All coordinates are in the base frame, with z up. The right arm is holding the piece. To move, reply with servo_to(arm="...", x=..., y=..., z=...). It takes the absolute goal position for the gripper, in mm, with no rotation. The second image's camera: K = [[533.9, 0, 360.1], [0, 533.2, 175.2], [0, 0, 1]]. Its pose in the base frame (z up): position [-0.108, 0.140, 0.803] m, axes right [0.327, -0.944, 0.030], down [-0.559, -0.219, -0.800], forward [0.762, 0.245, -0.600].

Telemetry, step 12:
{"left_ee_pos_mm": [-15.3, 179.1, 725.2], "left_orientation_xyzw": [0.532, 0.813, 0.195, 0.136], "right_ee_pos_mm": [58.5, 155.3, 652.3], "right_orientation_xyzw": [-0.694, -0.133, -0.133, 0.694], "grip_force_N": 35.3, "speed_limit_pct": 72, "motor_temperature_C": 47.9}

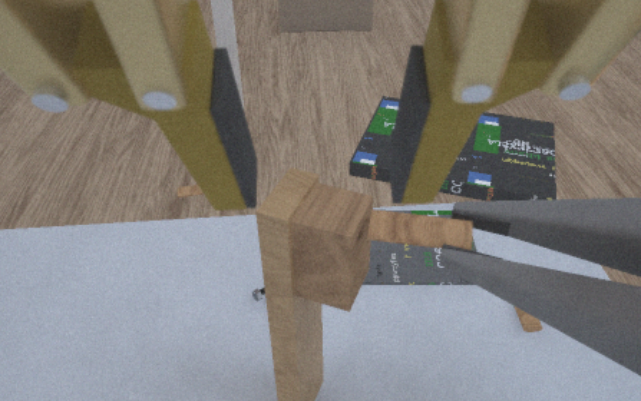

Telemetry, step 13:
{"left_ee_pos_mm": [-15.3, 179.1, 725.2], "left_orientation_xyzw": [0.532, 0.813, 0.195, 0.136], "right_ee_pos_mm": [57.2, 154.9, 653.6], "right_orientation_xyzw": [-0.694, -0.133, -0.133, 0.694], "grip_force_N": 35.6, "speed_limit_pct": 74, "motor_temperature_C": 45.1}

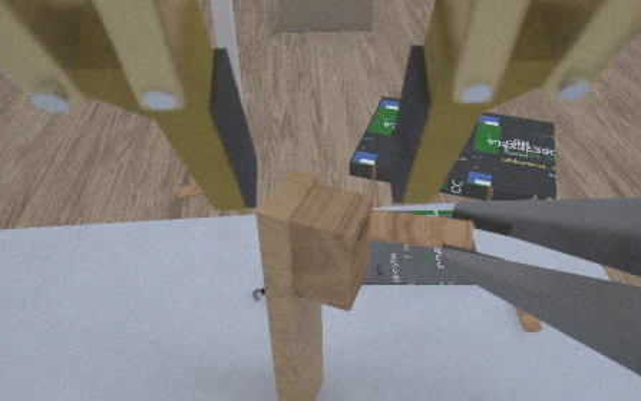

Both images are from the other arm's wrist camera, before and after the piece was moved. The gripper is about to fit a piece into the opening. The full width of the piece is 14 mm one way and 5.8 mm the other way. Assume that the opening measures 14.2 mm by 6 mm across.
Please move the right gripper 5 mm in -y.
servo_to(arm="right", x=57.2, y=149.9, z=653.6)

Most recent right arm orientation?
[-0.694, -0.133, -0.133, 0.694]
